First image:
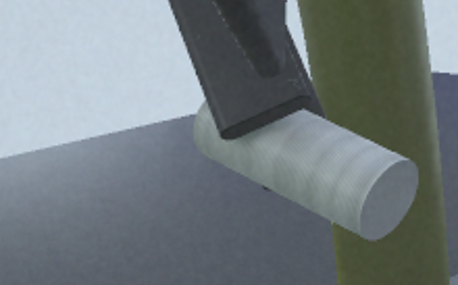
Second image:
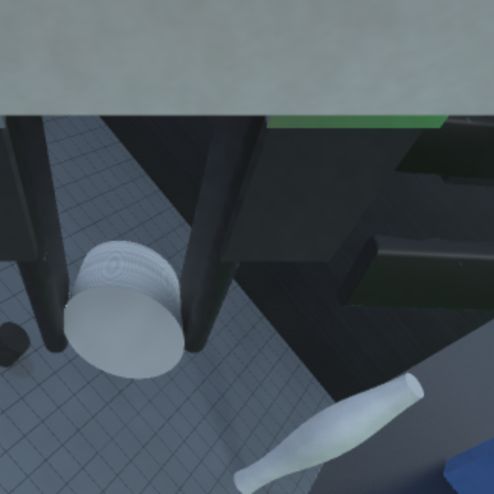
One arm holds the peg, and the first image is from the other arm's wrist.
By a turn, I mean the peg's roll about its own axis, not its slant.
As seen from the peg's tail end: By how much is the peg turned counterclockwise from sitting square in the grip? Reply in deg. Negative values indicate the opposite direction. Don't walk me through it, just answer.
-22
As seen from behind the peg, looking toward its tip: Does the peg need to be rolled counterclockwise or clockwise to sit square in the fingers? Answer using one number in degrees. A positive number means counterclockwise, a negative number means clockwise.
22
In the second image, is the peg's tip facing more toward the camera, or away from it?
away
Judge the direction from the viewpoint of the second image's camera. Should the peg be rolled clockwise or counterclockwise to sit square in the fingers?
counterclockwise
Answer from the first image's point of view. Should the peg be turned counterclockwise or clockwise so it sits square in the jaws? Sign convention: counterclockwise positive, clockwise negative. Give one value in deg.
-22
